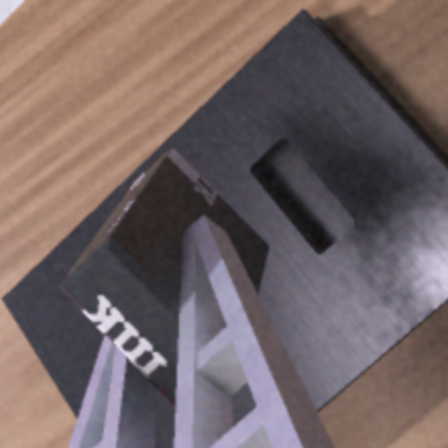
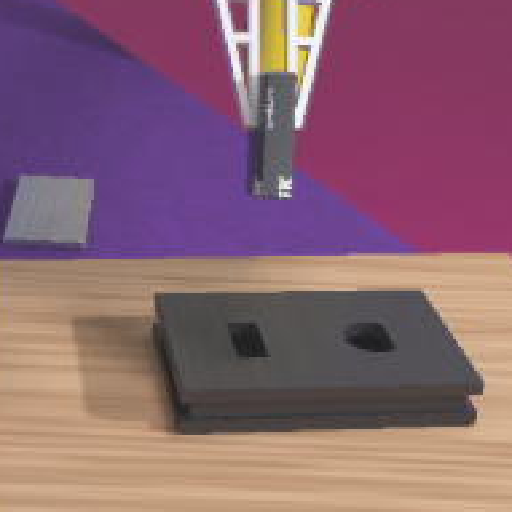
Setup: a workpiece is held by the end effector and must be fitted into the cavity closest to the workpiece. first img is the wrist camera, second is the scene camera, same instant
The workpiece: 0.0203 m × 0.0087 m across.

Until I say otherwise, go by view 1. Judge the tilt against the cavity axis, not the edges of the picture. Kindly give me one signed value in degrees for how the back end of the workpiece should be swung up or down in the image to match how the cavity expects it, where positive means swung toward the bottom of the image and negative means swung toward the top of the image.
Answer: -19°
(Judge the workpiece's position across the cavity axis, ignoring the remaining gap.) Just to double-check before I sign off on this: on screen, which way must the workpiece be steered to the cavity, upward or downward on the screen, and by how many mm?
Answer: Upward, 1 mm
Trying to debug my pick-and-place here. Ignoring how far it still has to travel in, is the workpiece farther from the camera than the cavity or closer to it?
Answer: Farther
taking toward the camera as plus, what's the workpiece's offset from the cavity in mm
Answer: -1 mm
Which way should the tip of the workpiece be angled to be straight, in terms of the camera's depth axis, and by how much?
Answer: Toward the camera, 10°
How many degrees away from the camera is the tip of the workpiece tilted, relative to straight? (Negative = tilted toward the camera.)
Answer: 10°
